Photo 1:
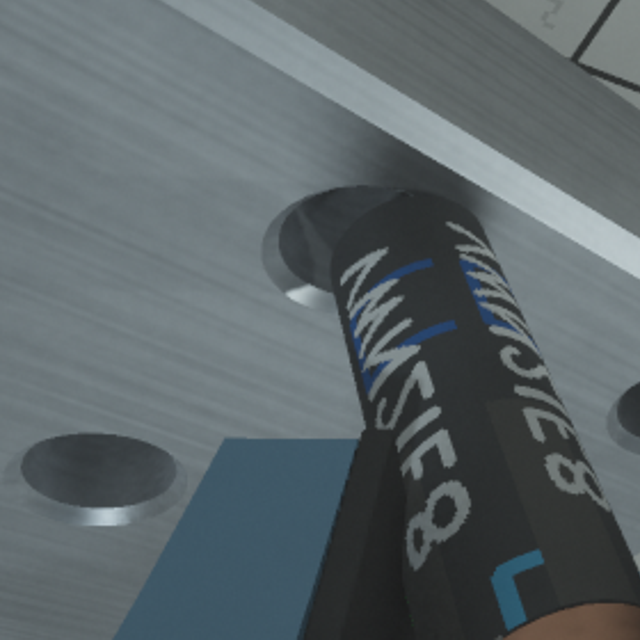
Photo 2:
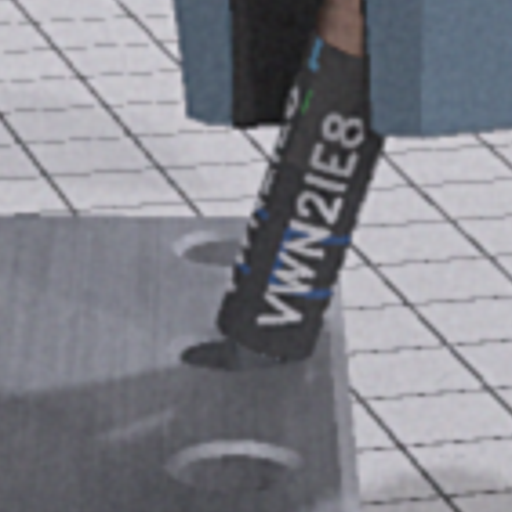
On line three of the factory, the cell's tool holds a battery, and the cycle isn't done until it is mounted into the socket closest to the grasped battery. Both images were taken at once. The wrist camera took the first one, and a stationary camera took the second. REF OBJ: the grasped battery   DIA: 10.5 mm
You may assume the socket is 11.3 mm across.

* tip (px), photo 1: [409, 258]
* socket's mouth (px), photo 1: [363, 254]
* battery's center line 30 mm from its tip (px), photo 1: [539, 633]
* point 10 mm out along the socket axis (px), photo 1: [356, 376]
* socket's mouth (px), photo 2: [234, 348]
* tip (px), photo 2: [263, 340]
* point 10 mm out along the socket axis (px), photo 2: [234, 256]
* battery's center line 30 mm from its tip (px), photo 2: [354, 71]
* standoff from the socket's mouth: 1.5 mm
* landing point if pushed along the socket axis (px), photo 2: [263, 354]
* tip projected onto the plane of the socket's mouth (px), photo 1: [409, 241]
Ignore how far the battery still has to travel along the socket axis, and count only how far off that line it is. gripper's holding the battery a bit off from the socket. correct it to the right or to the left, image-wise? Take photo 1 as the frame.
to the left
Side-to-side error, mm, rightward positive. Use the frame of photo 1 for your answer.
3.1 mm
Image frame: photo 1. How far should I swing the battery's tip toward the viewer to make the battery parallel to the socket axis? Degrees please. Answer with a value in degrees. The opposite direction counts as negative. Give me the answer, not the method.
13.0
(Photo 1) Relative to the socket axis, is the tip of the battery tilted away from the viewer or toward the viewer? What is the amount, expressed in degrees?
away, 13.0°
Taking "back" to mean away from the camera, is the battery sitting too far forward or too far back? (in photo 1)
too far forward
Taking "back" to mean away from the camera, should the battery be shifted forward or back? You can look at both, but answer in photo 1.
back
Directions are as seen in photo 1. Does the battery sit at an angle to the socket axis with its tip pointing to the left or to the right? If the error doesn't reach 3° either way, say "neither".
left
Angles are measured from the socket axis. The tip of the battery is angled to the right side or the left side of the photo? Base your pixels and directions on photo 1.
It is angled to the left side.
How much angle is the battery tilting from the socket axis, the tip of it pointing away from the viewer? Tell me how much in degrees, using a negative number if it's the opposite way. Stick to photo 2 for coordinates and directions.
1.3
